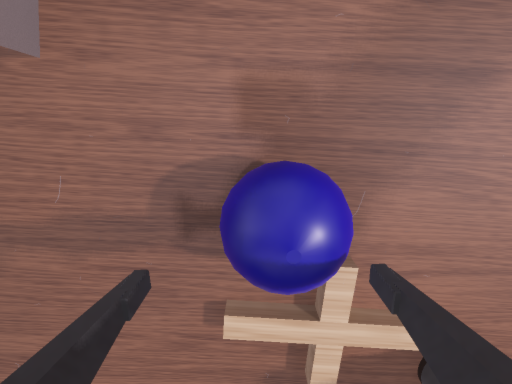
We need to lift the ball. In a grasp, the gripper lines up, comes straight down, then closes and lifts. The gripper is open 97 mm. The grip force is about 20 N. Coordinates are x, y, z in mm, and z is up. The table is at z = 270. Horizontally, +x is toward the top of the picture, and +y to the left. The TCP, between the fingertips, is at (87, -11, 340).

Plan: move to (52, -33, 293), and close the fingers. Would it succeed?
No.
